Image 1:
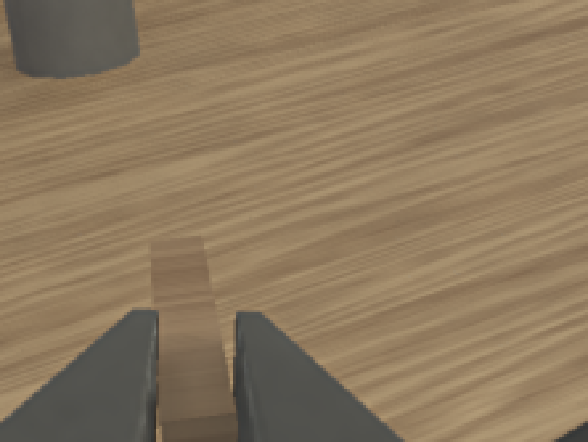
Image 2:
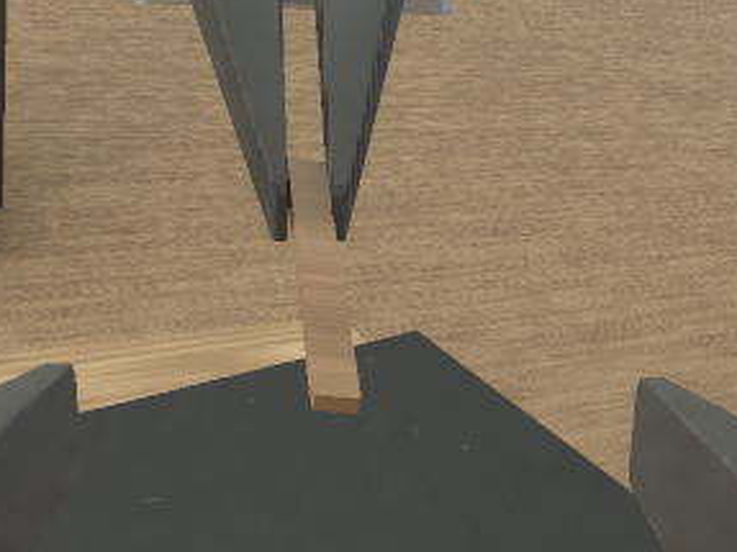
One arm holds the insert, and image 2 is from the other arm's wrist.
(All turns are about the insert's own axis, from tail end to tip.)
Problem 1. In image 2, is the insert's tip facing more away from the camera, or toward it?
Toward

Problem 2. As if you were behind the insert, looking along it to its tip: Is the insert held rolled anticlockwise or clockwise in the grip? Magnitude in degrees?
9° anticlockwise

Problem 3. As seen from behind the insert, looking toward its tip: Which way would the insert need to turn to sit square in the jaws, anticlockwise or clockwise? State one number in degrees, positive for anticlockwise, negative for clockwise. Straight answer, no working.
-9

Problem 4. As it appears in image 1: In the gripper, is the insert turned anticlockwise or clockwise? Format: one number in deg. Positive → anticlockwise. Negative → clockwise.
9

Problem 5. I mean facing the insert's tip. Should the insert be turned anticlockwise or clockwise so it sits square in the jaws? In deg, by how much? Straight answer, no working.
9° anticlockwise
